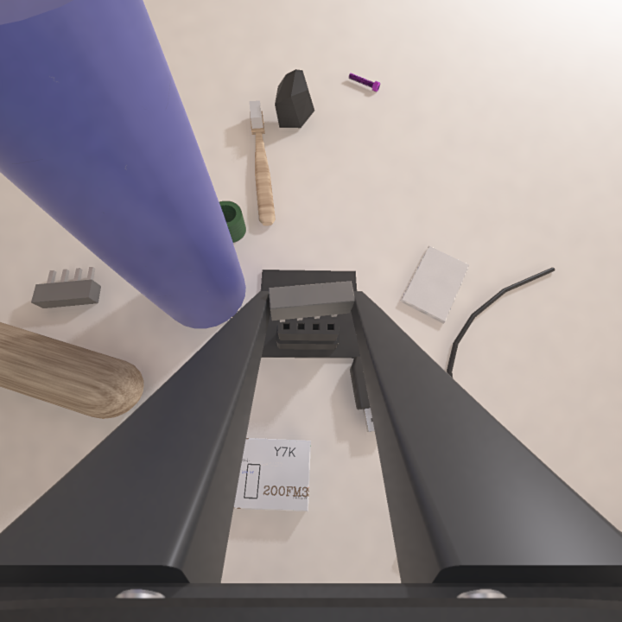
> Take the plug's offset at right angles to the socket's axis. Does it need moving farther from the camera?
Yes.

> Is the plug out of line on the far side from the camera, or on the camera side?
On the camera side, 3 mm.

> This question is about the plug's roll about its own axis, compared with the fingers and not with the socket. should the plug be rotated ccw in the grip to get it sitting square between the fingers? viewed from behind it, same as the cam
no

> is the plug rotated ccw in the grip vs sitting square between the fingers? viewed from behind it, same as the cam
yes

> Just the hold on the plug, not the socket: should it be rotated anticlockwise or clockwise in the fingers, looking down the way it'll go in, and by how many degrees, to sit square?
Clockwise, 8°

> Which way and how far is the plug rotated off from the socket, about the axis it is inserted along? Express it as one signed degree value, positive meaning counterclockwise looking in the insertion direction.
+8°

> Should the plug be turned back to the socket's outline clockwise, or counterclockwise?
clockwise

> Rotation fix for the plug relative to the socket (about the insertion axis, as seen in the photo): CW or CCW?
CW

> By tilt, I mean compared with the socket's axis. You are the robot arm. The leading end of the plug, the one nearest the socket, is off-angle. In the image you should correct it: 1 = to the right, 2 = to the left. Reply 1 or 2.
1
